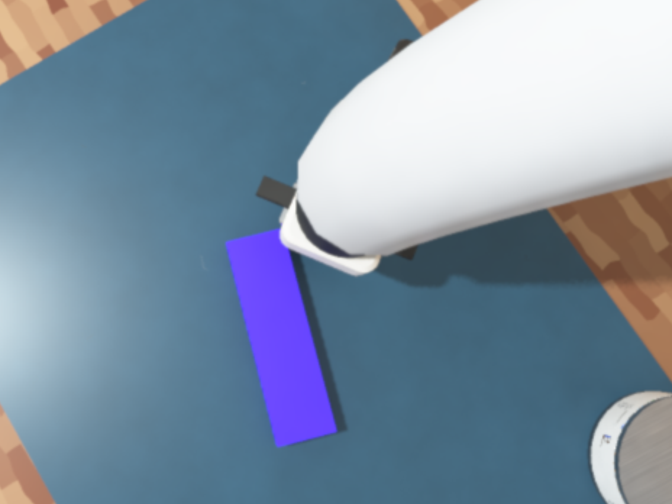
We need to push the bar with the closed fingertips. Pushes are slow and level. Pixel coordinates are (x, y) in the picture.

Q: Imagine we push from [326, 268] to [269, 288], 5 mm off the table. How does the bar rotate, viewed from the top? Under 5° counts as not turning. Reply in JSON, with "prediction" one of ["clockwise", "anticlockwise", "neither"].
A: {"prediction": "anticlockwise"}
